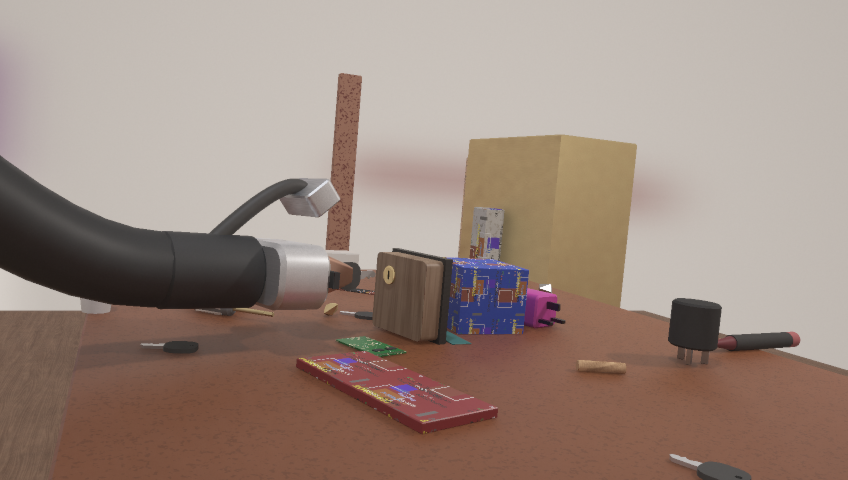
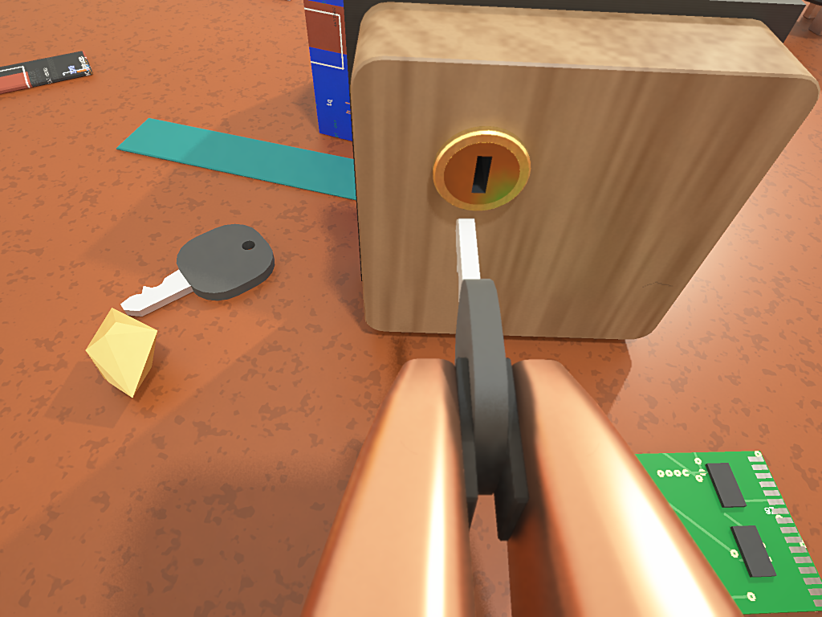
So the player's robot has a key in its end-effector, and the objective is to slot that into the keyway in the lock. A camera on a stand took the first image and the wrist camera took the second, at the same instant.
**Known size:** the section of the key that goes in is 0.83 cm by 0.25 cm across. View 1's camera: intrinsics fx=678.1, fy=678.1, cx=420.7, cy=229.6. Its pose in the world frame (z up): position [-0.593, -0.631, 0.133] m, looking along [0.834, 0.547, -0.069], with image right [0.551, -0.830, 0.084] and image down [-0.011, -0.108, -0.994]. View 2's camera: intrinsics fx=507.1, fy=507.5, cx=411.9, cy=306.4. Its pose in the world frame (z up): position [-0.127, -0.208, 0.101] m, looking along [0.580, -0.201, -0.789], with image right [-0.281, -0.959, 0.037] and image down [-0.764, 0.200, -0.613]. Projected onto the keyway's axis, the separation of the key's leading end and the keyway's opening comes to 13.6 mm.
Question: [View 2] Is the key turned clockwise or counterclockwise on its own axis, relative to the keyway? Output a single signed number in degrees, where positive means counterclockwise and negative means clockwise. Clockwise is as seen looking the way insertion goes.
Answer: +2

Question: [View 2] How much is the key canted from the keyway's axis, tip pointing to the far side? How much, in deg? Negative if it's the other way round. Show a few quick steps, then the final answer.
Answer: If it were straight, the key would be seen about 43° from end-on
It's seen about 44° from end-on
Its tail end leans 44 - 43 = 1° to the far side, so its tip points to the near side
Answer: -1
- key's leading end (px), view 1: [374, 274]
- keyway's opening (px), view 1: [388, 275]
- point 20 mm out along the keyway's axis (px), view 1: [371, 275]
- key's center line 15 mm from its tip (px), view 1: [362, 275]
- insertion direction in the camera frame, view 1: [0.77, 0.02, 0.64]
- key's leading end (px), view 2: [463, 224]
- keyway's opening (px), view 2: [481, 175]
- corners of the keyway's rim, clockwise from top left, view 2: [477, 155], [492, 156], [485, 193], [471, 192]
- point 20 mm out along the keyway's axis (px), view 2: [489, 252]
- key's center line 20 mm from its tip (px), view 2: [470, 318]
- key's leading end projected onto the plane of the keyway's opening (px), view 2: [460, 175]
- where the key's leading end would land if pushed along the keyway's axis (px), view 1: [386, 274]

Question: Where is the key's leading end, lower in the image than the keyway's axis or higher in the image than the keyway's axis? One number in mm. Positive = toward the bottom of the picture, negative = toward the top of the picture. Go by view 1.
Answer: -0.5

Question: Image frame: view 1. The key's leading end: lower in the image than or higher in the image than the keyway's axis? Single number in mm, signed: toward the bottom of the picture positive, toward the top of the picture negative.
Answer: -0.5
